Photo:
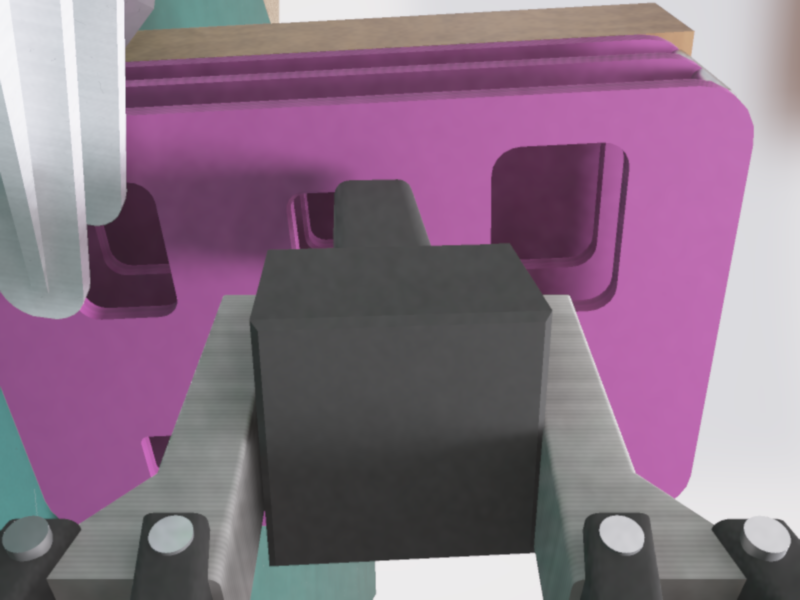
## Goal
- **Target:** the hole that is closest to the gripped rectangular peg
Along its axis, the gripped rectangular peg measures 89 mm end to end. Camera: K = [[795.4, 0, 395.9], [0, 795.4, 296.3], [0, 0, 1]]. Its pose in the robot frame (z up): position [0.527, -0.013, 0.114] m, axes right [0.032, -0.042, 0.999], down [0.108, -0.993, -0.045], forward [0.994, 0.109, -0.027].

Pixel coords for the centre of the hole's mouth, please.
[333, 244]
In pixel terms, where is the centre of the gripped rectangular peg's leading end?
[374, 234]
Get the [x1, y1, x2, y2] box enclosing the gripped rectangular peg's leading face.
[333, 178, 412, 287]
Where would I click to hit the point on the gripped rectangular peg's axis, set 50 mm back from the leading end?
[386, 322]
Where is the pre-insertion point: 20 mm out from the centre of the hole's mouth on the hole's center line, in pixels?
[327, 286]
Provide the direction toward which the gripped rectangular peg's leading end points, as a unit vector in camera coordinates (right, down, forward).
[-0.07, -0.37, 0.93]
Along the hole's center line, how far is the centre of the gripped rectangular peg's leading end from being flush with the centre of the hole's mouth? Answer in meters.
0.0100 m
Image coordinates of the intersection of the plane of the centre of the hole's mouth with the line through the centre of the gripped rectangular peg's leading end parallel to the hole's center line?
[375, 215]
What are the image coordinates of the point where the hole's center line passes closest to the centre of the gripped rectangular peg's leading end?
[330, 264]
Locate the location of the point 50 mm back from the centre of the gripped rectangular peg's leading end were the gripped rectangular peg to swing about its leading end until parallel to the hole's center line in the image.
[367, 364]
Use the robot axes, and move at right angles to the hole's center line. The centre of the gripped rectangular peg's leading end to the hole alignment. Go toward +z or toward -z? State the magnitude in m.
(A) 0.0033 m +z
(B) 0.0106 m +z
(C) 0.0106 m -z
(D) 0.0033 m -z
C
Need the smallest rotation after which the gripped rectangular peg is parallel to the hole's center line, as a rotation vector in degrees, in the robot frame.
[3, -3, 9]
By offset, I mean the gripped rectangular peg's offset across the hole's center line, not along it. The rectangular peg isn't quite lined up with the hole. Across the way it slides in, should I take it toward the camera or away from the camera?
away
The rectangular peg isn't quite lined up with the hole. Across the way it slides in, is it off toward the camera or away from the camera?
toward
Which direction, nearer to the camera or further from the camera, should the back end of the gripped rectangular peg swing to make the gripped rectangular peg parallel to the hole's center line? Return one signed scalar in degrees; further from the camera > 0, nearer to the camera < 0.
10
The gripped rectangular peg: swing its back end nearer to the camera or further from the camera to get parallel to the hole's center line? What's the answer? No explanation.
further
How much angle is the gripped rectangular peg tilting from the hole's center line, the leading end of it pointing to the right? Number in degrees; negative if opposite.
-3
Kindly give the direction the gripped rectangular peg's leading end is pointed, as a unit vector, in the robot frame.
[0.88, 0.47, -0.08]
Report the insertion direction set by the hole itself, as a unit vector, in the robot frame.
[0.79, 0.61, 0.00]
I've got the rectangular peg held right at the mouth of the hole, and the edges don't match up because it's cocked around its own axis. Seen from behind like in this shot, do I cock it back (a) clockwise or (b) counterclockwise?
b
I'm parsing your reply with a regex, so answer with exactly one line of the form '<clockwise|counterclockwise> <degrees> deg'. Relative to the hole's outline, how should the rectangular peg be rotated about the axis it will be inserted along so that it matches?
counterclockwise 3 deg
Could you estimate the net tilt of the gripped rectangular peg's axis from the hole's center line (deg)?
10°
